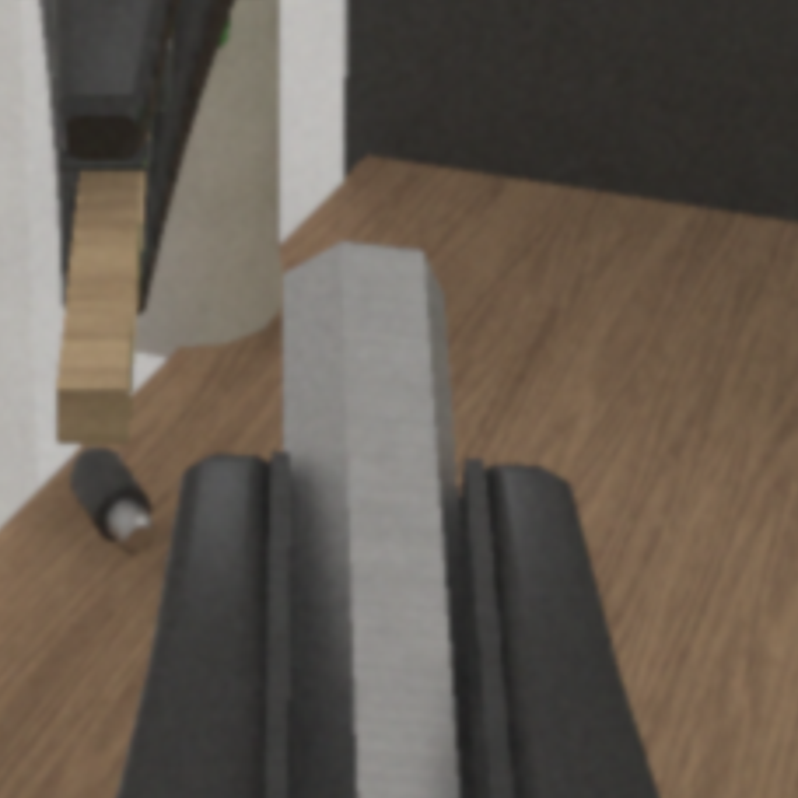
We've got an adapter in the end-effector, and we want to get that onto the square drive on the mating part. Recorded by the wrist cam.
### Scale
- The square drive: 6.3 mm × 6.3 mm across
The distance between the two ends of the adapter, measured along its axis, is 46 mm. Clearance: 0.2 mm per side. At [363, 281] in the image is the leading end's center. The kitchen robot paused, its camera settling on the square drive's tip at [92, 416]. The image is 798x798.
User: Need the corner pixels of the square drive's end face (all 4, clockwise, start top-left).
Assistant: [55, 387], [128, 388], [129, 445], [56, 444]
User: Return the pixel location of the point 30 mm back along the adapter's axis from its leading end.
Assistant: [378, 653]
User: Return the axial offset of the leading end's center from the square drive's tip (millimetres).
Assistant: 2 mm
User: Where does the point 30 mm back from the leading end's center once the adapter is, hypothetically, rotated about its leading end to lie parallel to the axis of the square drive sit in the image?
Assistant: [393, 559]
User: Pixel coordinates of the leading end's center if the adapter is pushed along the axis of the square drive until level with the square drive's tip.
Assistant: [361, 263]
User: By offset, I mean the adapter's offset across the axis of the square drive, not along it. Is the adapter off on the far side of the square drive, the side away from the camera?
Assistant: No
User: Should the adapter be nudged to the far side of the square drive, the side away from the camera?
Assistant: Yes
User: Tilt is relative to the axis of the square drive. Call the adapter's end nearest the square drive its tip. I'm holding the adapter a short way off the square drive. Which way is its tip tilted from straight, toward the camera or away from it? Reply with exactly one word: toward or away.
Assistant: toward
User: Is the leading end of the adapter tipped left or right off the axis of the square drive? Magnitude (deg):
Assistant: Right, 1°
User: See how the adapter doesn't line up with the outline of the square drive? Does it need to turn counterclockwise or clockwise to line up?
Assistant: counterclockwise
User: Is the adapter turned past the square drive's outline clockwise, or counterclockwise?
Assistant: clockwise
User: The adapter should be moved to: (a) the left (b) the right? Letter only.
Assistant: a
